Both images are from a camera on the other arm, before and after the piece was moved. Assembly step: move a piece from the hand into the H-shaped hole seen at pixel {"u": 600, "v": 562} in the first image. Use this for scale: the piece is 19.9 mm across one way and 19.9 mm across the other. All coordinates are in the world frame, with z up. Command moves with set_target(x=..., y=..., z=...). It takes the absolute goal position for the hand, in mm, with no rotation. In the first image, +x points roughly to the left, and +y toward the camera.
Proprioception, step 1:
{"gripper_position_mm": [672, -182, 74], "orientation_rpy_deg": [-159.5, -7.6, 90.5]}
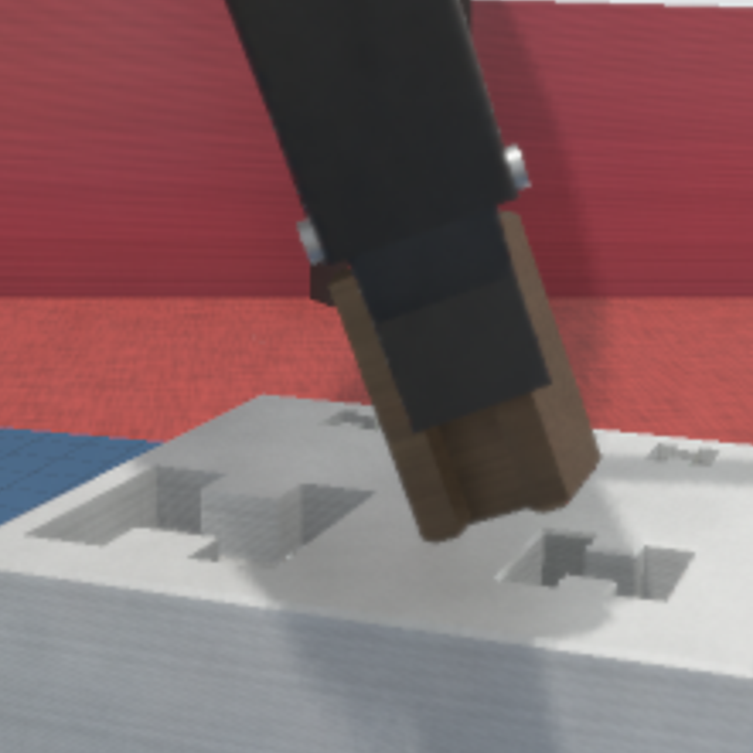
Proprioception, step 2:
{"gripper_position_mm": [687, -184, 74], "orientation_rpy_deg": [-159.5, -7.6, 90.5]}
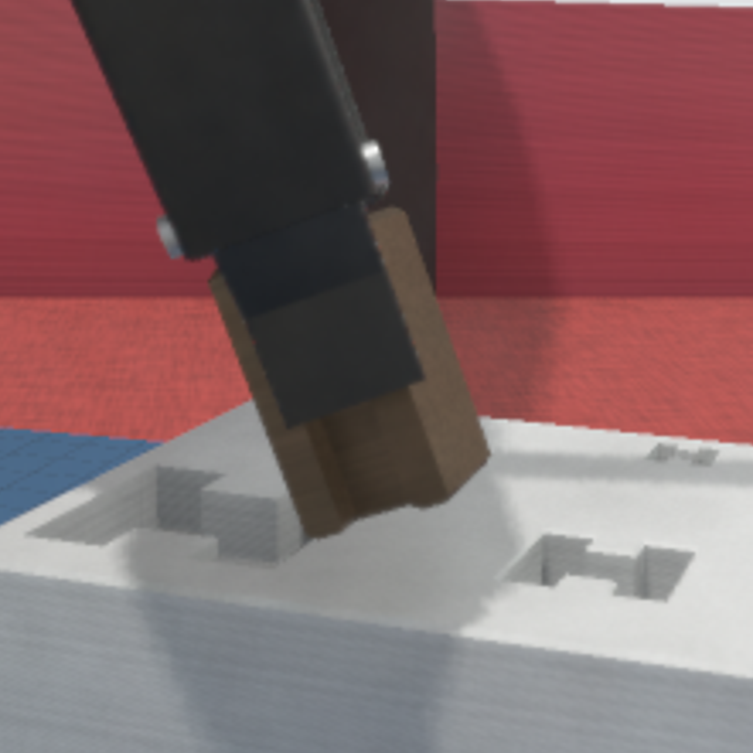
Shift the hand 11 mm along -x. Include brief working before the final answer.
Now at [687, -184, 74]
Move by [-11, 0, 0]
x: 687 - 11 = 676
y: -184 + 0 = -184
z: 74 + 0 = 74
=> set_target(x=676, y=-184, z=74)
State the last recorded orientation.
[-159.5, -7.6, 90.5]
